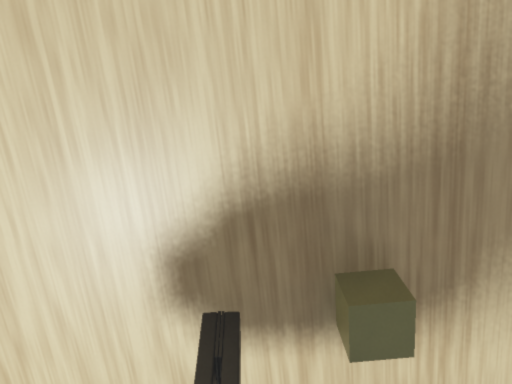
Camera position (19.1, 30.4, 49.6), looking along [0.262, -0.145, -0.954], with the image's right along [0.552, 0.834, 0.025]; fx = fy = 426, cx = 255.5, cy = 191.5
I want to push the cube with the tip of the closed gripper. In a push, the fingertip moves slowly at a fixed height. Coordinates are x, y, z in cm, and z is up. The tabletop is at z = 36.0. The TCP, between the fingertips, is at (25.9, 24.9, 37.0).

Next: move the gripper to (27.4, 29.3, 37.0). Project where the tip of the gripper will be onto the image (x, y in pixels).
(355, 293)

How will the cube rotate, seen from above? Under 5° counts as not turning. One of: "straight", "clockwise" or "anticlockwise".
clockwise

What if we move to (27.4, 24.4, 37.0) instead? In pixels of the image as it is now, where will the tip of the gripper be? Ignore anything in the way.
(237, 362)
